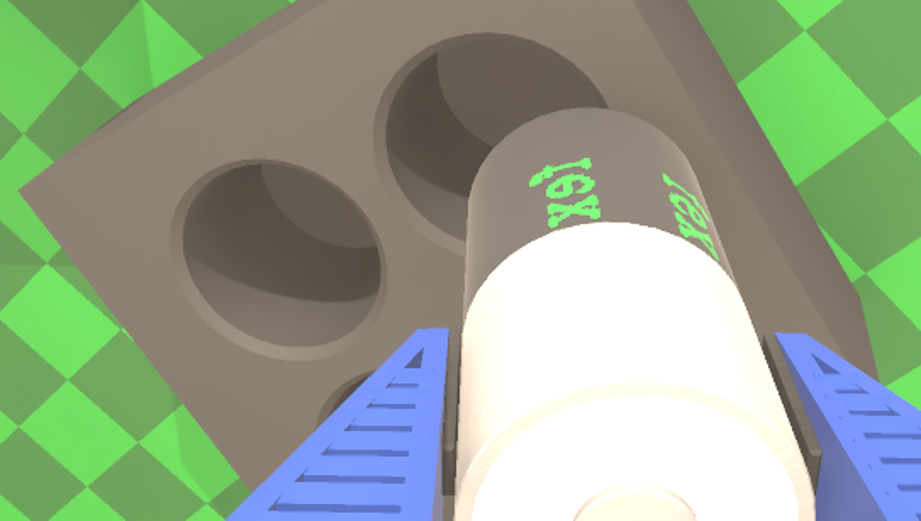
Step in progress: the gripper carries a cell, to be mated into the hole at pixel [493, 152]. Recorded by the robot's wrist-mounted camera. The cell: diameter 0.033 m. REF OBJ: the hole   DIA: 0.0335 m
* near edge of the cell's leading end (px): [619, 110]
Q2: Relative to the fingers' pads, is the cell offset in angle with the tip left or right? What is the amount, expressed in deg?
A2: 0 deg
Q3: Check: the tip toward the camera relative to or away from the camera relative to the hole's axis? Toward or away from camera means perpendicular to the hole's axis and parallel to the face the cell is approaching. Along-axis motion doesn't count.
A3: away
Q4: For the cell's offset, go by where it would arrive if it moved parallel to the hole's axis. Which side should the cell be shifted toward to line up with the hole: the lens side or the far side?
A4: the lens side
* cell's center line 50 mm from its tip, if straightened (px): [531, 439]
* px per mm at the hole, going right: 6.9
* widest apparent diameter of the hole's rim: 230 px
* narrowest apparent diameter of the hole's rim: 205 px
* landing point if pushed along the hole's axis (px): [586, 201]
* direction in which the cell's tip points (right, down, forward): [0.02, -0.39, 0.92]
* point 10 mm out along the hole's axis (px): [480, 182]
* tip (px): [583, 213]
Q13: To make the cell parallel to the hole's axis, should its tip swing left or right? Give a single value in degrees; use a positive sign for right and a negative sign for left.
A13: 10
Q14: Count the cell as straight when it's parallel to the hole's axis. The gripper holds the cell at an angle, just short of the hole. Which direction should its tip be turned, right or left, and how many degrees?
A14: Right, 10 degrees
